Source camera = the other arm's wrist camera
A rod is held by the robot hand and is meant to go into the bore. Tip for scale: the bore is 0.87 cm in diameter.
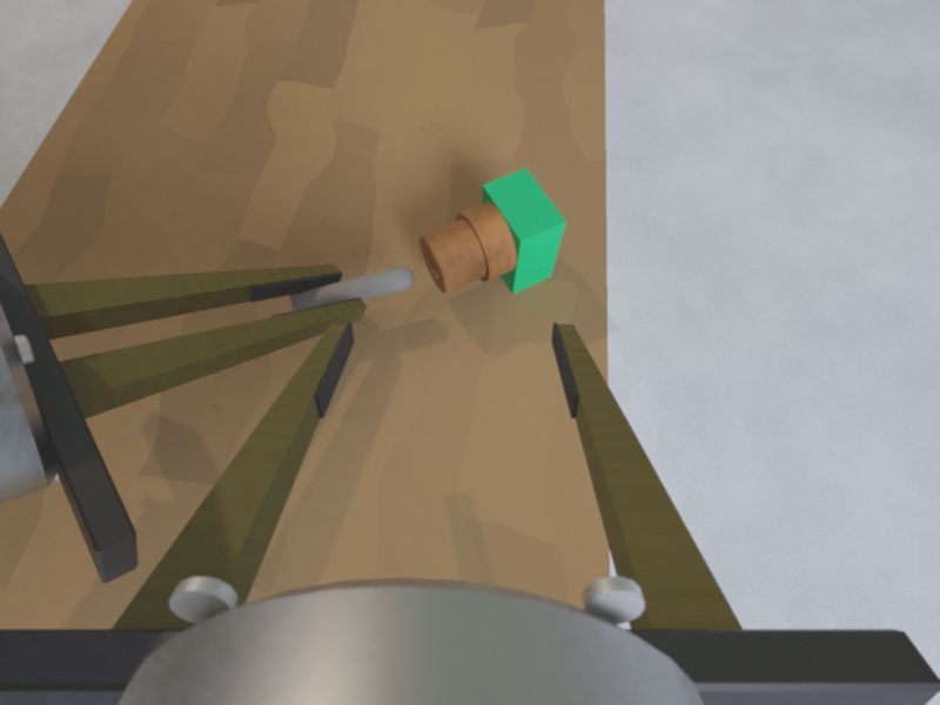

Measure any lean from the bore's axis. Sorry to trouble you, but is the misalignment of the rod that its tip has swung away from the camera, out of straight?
No

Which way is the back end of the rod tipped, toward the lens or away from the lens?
Away from the lens

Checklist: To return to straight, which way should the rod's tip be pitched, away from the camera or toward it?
The tip should be pitched 7° away from the camera.

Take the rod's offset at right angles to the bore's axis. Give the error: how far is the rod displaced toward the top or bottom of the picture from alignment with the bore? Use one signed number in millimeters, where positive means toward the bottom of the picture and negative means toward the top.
+0.6 mm

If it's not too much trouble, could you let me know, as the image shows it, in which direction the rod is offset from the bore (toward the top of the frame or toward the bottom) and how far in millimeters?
Toward the bottom of the frame, 0.6 mm

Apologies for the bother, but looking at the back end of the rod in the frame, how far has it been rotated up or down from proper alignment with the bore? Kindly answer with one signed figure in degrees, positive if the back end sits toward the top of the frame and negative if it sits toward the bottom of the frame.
+8°

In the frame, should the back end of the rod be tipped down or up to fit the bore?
down

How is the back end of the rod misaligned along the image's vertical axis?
Tilted up
